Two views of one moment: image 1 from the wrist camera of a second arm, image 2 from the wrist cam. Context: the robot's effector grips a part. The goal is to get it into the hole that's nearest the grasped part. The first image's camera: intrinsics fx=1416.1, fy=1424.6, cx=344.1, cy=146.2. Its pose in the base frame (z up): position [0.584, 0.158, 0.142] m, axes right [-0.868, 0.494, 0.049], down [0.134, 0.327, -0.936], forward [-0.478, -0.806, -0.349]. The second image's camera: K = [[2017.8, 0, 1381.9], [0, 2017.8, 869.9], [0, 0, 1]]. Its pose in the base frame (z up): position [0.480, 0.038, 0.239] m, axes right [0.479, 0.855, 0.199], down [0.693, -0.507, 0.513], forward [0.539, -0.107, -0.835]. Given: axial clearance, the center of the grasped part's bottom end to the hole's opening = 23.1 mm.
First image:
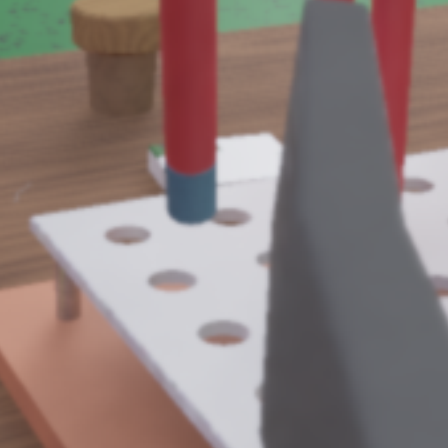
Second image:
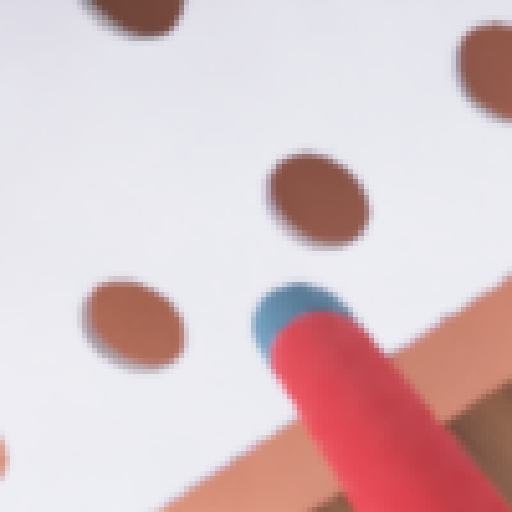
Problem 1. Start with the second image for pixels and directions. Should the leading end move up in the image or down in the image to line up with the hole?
Up
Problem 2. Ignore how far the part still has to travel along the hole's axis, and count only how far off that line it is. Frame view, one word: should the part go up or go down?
up
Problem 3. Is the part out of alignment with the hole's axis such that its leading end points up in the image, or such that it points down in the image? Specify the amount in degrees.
Down, 1 degree
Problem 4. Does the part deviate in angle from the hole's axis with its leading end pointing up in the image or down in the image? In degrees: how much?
Down, 1 degree
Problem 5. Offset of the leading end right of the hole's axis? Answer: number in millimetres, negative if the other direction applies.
3
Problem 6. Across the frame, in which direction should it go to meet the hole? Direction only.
left
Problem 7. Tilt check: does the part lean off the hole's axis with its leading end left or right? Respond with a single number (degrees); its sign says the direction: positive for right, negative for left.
-22
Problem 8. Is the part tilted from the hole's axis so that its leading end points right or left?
Left
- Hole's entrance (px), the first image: [223, 332]
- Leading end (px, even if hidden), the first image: [191, 212]
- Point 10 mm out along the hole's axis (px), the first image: [224, 279]
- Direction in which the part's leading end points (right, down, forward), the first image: [-0.06, 0.74, 0.67]
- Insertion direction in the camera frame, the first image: [-0.05, 0.94, 0.35]
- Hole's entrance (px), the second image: [317, 202]
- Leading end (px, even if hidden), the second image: [303, 328]
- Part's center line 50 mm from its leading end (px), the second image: [423, 498]
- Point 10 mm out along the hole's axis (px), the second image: [290, 228]
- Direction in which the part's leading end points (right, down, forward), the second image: [-0.55, -0.43, 0.72]
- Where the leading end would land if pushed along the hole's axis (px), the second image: [362, 258]
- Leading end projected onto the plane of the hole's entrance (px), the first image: [190, 339]
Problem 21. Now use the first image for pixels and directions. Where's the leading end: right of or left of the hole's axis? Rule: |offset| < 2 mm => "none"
Left
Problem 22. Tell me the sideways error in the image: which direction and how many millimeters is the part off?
Left, 6 mm
